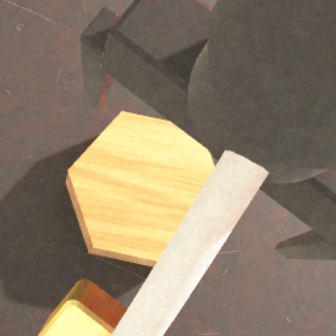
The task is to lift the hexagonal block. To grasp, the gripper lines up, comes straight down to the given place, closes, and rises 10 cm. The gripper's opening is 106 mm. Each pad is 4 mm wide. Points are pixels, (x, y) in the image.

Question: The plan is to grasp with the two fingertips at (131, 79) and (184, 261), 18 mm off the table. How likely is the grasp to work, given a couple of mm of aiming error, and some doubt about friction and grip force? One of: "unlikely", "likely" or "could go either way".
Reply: could go either way
